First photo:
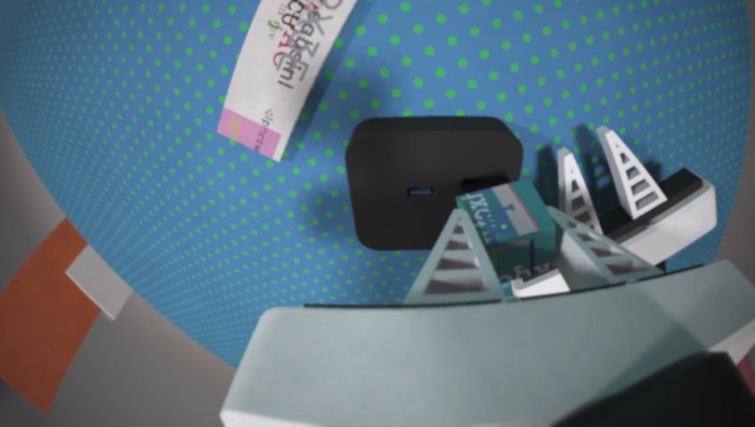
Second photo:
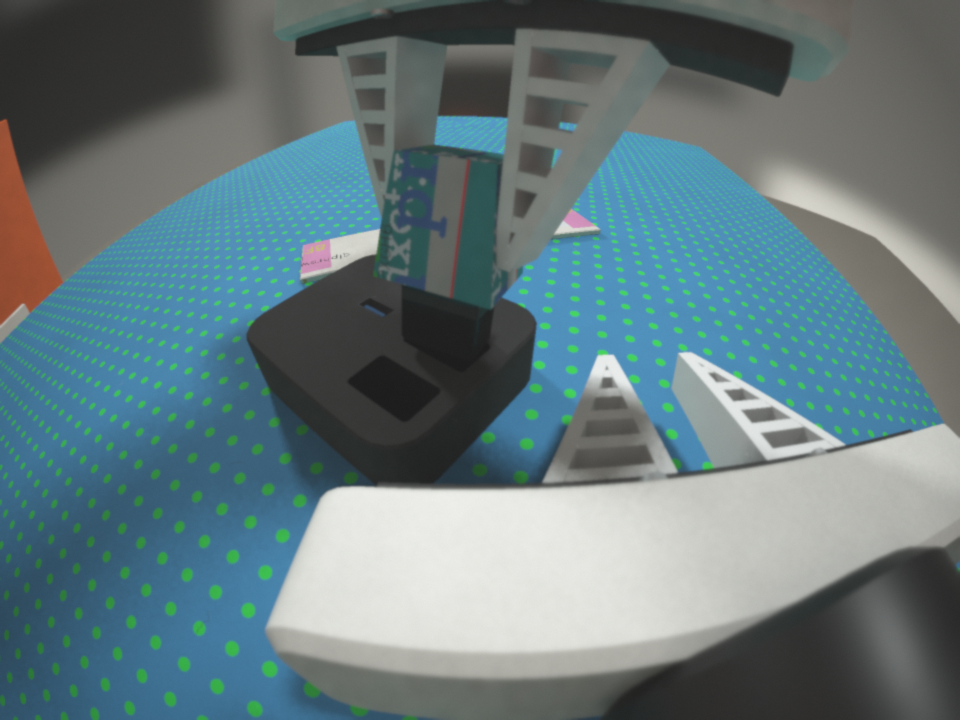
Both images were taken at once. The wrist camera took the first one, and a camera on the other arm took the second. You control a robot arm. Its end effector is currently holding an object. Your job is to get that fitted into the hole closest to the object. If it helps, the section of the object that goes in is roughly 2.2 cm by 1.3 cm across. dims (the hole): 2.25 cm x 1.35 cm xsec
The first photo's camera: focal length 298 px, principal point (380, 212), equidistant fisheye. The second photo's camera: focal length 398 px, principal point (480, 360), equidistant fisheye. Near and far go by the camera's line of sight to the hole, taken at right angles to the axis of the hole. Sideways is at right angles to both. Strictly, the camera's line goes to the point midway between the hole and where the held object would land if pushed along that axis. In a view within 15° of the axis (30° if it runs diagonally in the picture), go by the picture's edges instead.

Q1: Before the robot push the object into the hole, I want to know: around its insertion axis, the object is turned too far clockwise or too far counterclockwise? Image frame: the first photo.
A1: Too far counterclockwise
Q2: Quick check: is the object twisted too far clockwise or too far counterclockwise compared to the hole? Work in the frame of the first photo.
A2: counterclockwise
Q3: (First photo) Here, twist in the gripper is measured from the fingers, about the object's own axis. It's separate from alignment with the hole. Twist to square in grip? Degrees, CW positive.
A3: +14°
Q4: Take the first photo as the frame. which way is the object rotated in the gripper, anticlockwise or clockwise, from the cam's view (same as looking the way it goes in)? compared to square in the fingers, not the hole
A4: anticlockwise
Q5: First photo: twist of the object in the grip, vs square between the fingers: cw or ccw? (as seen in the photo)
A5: ccw
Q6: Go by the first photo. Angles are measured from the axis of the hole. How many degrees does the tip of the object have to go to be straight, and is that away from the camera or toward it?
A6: 7°, toward the camera
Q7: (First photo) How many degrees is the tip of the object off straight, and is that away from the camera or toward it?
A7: 7°, away from the camera
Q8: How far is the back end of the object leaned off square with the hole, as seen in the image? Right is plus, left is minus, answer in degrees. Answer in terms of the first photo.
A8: 5°
